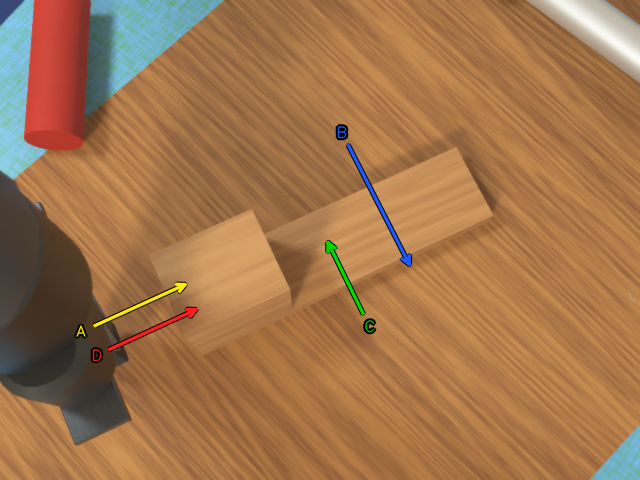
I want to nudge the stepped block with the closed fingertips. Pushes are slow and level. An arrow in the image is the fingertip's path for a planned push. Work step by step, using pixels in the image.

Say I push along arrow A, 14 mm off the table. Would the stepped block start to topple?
Center of mass: (273, 267)
Path: (94, 325) to (185, 284)
The push is 14 mm up, and the edge of the base is 119 mm past the center of mass.
Tipping takes table friction over about 8.5, and most tables have less.
Answer: No
